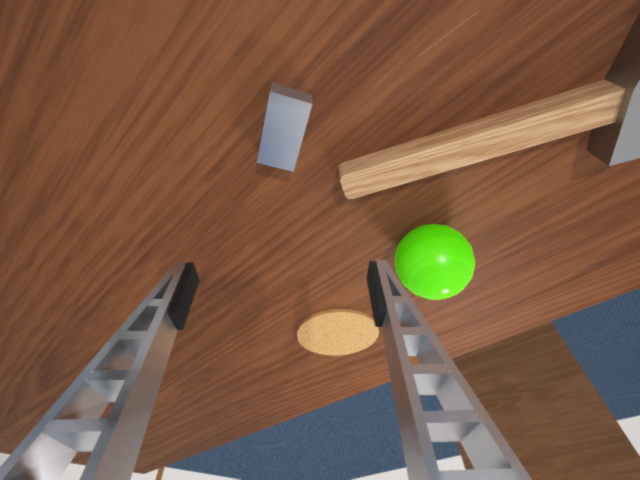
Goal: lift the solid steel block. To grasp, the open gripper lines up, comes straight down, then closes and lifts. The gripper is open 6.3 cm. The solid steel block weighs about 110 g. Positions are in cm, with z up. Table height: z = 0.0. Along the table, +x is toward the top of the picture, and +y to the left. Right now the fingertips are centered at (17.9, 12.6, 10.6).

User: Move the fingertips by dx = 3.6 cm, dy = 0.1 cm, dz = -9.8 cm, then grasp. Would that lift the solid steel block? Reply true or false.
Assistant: false

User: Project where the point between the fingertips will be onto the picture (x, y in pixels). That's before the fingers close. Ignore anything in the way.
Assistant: (286, 83)

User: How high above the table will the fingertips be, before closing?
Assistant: 0.8 cm

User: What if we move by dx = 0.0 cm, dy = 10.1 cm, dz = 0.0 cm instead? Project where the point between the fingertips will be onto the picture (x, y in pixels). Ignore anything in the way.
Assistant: (5, 275)

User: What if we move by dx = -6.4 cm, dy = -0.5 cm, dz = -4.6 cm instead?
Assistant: (303, 282)

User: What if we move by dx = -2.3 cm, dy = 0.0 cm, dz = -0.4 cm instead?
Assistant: (287, 298)

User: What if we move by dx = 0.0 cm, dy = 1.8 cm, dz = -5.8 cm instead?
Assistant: (254, 184)

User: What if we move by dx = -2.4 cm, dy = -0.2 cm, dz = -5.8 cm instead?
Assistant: (295, 220)

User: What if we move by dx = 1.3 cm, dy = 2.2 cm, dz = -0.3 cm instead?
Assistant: (218, 238)

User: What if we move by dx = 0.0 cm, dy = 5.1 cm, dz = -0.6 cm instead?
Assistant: (149, 261)

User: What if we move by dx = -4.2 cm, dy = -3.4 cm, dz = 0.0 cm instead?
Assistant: (363, 329)
